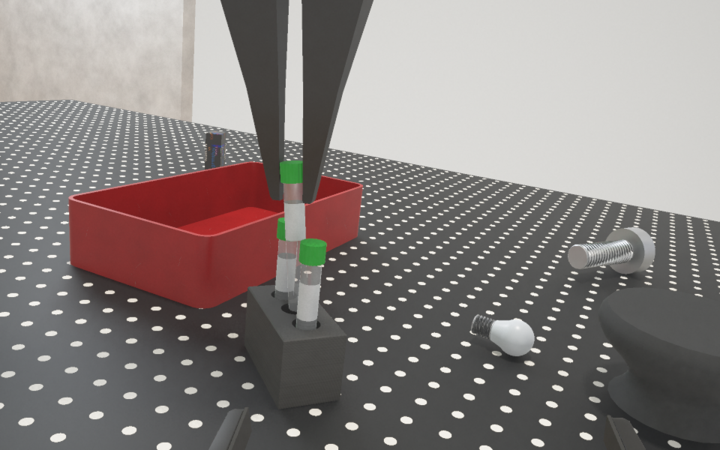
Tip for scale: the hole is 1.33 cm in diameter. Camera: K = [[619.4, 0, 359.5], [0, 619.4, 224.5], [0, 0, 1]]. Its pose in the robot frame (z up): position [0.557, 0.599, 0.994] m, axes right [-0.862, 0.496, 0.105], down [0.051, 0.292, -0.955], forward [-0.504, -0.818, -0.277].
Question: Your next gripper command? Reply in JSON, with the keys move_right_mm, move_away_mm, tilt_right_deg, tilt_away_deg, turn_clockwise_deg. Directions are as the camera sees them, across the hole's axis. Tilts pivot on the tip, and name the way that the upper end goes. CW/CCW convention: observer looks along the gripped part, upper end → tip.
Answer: {"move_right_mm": -1.8, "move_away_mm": 0.9, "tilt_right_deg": 7, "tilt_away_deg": -3, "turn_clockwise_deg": 0}
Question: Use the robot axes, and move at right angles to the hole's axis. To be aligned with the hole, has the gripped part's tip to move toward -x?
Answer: No
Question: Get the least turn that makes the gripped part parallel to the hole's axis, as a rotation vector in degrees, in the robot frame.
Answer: [-5, -5, 0]
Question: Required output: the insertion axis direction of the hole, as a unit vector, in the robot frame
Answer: [0.00, 0.00, -1.00]
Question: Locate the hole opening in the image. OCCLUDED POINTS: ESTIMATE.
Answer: (294, 308)
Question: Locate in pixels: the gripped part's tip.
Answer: (298, 308)
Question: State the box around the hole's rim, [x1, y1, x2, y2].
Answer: [281, 303, 308, 314]
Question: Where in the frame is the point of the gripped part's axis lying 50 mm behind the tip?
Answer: (294, 207)
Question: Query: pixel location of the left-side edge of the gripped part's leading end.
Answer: (289, 308)
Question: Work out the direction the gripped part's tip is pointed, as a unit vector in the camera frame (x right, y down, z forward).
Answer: [0.01, 0.97, 0.24]
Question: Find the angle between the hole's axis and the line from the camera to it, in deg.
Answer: 65.7°
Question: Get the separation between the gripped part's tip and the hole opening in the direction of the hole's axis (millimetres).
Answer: 1 mm
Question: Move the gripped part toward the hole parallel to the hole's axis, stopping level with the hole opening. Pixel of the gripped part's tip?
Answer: (298, 309)
